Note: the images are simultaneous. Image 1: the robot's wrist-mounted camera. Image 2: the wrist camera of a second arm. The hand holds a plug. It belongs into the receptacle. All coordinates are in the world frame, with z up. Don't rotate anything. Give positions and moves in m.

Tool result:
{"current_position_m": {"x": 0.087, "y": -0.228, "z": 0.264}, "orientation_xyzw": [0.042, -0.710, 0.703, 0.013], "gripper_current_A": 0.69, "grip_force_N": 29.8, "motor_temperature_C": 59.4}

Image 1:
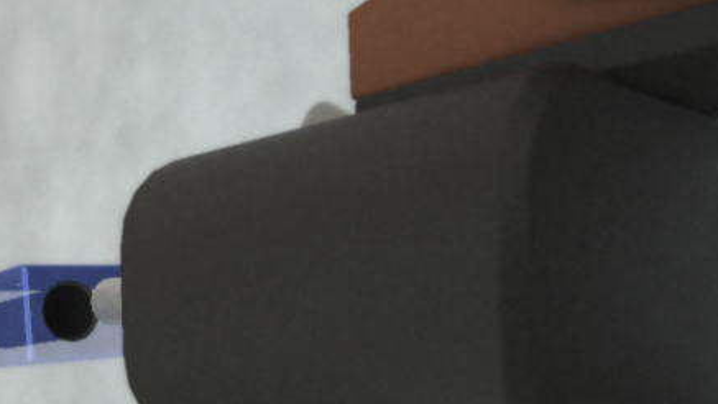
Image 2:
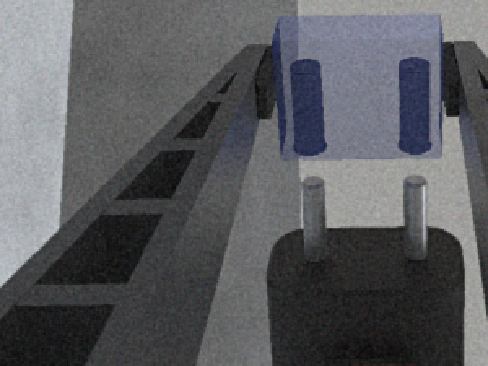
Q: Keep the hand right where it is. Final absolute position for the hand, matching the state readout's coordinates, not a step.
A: {"x": 0.087, "y": -0.228, "z": 0.264}
